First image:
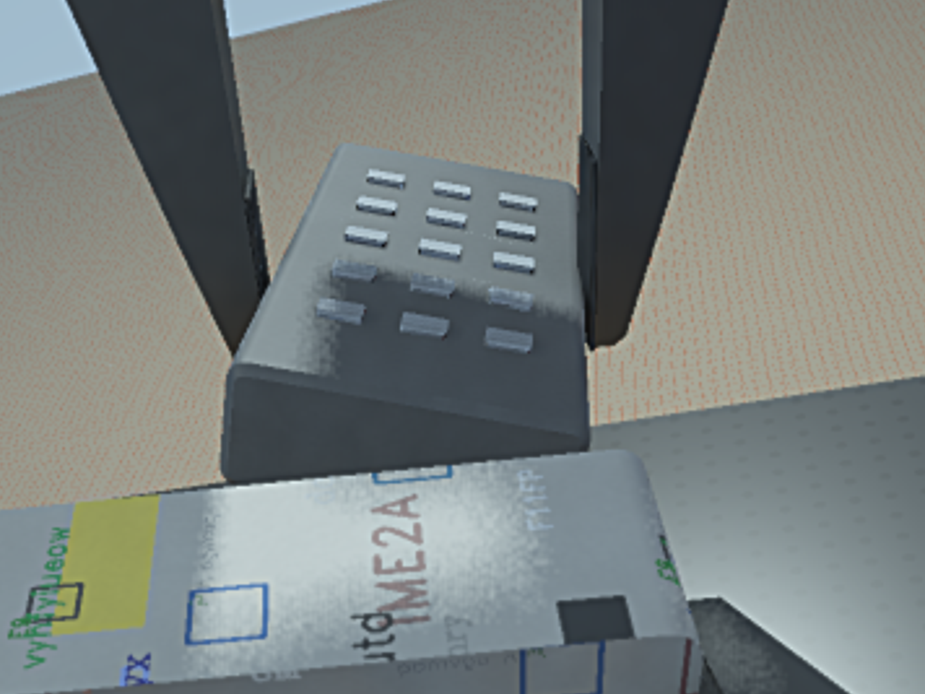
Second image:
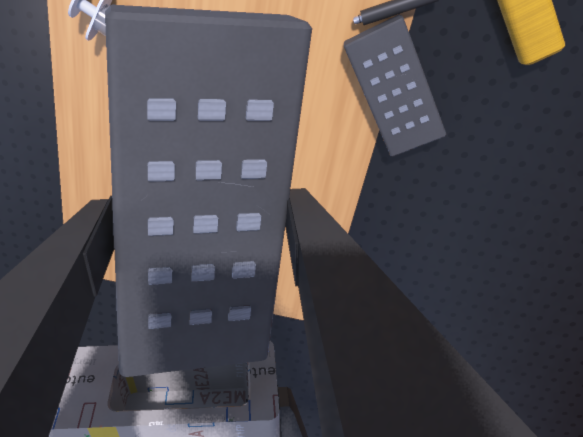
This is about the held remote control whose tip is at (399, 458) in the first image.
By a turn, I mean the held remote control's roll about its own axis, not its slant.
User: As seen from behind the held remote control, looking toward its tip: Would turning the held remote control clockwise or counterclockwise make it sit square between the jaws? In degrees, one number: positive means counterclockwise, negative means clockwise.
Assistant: -13
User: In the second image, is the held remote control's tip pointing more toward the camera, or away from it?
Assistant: away
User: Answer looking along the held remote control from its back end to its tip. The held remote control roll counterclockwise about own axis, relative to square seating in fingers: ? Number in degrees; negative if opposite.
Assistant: 13
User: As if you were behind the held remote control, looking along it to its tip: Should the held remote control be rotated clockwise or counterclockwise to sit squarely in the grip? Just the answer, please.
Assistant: clockwise
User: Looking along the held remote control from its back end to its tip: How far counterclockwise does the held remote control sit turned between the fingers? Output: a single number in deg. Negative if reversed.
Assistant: 13
